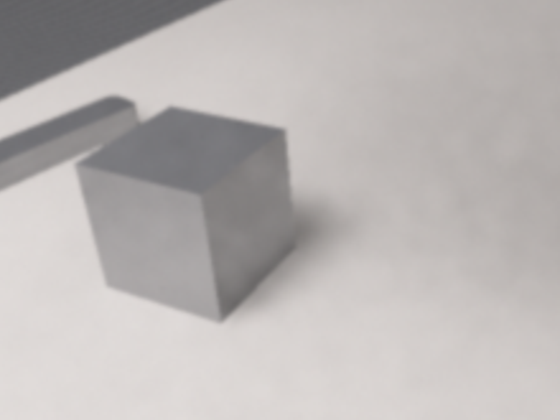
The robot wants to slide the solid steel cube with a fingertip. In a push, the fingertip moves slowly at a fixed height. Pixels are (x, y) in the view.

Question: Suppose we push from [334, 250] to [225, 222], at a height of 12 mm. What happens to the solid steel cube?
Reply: It slides, and turns counterclockwise by about 40° (seen from above).
